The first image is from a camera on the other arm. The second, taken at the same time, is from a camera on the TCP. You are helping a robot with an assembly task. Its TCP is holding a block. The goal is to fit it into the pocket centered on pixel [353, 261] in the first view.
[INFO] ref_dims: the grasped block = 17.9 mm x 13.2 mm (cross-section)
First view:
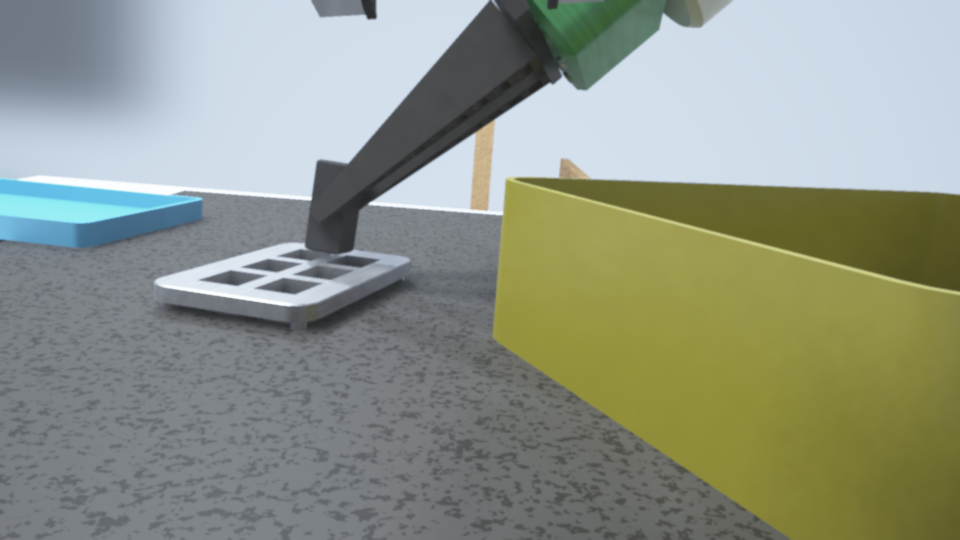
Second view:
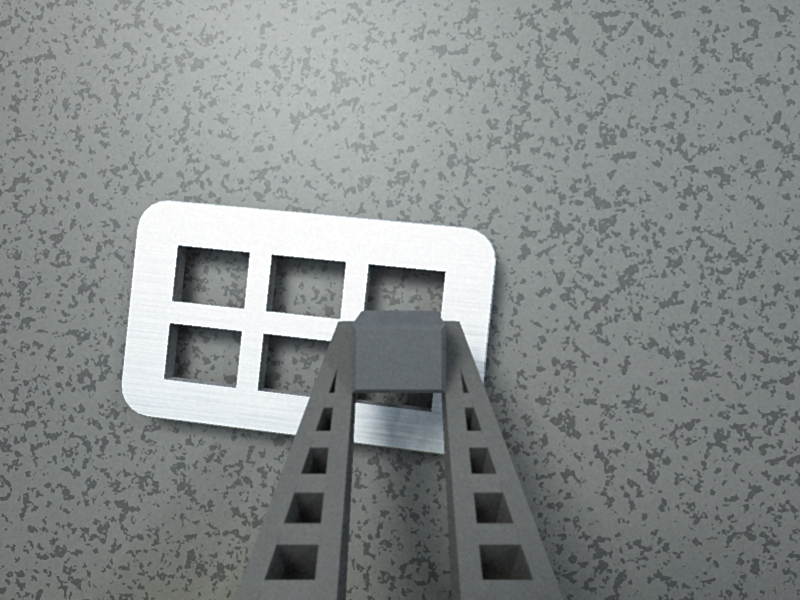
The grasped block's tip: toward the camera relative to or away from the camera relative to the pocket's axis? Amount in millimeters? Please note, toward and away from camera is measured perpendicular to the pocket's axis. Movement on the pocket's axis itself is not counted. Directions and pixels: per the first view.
Away, 4.3 mm

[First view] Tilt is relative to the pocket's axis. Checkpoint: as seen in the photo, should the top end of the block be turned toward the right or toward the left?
left

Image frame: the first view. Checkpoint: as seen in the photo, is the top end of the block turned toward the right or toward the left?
right

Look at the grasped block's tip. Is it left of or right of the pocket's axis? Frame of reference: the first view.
Left

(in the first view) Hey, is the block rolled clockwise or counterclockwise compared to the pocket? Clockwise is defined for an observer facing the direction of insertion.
Counterclockwise

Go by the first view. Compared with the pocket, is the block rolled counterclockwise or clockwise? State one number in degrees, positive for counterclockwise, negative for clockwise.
6

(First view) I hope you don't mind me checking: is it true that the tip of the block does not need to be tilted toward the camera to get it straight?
Yes

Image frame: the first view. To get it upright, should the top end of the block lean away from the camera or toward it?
toward

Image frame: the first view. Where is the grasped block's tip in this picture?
(329, 250)

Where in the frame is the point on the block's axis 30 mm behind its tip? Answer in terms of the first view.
(340, 172)

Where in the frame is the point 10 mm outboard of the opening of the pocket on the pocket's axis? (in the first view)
(354, 235)

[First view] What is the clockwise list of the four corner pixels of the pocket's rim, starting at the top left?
(324, 262), (346, 255), (381, 259), (360, 267)

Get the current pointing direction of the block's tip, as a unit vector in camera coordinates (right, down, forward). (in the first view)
[-0.16, 0.98, 0.11]

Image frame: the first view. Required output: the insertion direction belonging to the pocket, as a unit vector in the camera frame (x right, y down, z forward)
[-0.08, 0.98, 0.20]

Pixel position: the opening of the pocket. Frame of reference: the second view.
(395, 377)

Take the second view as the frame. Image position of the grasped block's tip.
(398, 337)

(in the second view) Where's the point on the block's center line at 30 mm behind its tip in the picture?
(398, 356)

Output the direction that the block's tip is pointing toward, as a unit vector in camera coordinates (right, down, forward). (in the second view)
[0.00, -0.06, 1.00]

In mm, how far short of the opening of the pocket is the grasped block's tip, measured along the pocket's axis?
2.7 mm

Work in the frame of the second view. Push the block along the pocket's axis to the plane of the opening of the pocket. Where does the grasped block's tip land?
(399, 336)

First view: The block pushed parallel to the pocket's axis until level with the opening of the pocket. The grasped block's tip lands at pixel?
(328, 257)
